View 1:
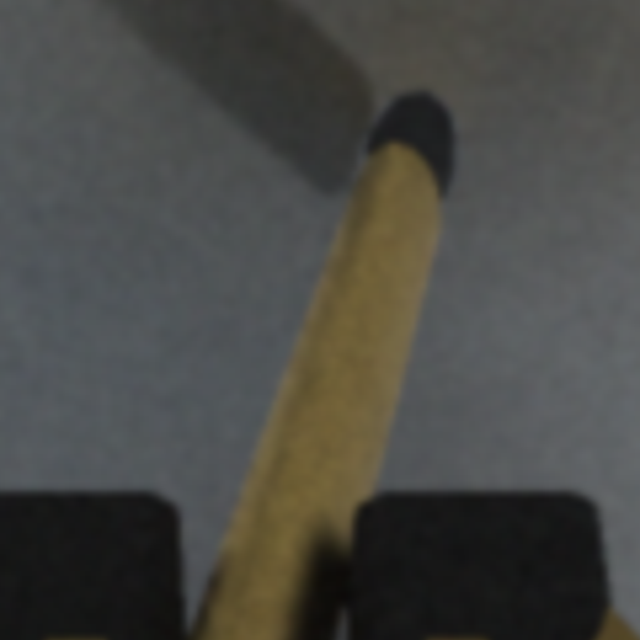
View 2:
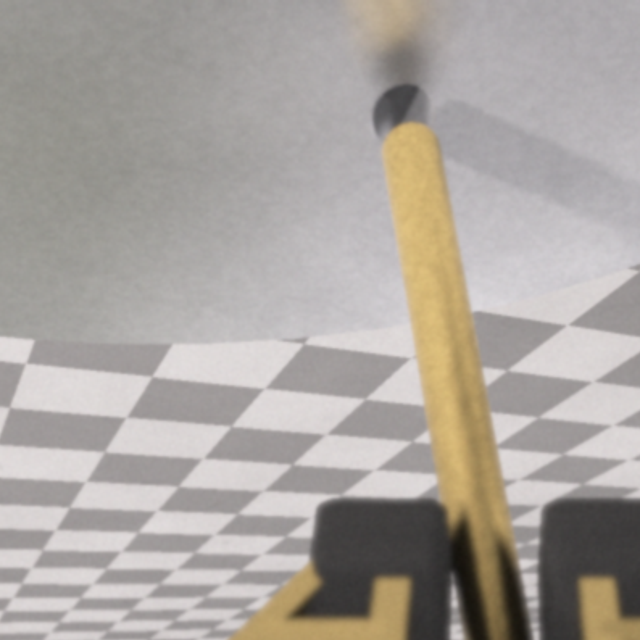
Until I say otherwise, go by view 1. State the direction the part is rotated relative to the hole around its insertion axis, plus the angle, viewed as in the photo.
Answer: counterclockwise, 9°
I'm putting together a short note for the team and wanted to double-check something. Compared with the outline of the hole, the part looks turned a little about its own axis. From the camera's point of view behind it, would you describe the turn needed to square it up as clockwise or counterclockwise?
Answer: Clockwise
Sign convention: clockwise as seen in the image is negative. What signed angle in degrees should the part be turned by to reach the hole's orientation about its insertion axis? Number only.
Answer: -9
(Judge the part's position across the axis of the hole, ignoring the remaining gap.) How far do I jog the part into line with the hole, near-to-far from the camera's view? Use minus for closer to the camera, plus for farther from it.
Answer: -1.1 mm
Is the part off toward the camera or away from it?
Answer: away
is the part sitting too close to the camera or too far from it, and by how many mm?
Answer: too far from the camera, 1.1 mm
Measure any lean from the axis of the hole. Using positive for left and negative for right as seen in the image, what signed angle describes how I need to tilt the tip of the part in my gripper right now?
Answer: 4°
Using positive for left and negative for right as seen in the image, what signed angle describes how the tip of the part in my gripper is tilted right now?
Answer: -4°
